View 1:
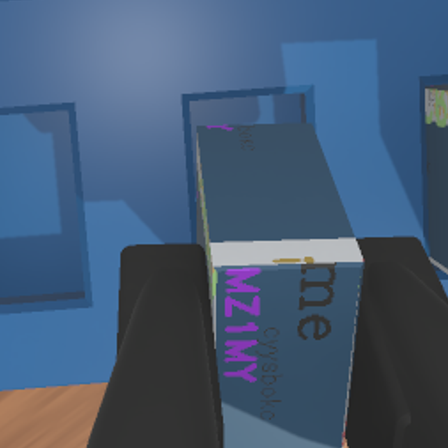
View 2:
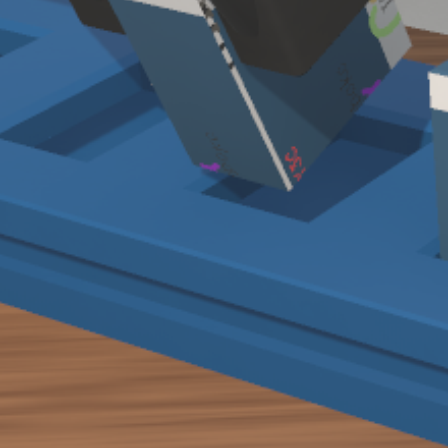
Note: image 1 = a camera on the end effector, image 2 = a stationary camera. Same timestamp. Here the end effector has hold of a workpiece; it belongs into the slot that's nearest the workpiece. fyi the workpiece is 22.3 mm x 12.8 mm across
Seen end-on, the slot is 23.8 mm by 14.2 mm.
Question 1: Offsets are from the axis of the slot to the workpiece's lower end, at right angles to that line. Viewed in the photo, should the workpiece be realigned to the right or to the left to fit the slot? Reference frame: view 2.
Right
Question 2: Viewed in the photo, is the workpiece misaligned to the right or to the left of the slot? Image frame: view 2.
Left
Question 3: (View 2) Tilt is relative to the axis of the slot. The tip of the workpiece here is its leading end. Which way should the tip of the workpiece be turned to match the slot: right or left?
Left
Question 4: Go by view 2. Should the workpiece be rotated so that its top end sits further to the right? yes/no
yes
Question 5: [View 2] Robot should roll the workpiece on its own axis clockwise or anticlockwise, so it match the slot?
anticlockwise
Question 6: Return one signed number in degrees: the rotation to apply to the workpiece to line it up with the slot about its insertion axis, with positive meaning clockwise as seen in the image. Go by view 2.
-2
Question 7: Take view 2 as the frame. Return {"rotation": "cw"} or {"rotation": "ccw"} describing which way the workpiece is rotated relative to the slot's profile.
{"rotation": "cw"}
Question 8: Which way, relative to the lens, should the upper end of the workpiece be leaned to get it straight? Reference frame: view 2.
Away from the lens
